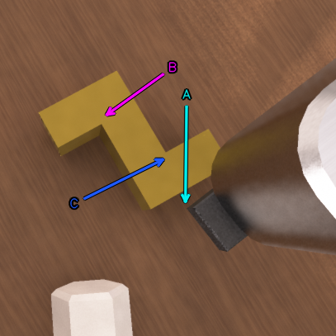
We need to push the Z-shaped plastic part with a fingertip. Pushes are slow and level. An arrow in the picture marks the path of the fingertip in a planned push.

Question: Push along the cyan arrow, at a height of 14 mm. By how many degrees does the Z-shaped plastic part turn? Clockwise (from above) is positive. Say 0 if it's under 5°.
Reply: 37

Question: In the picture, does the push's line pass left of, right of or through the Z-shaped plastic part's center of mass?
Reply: Right of it

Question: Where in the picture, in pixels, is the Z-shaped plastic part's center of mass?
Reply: (130, 143)

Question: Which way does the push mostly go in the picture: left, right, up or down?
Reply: down
